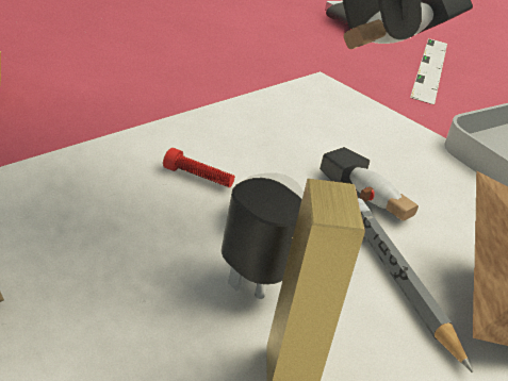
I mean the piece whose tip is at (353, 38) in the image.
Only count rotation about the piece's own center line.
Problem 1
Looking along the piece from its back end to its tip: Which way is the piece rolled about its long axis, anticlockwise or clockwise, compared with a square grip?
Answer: Clockwise
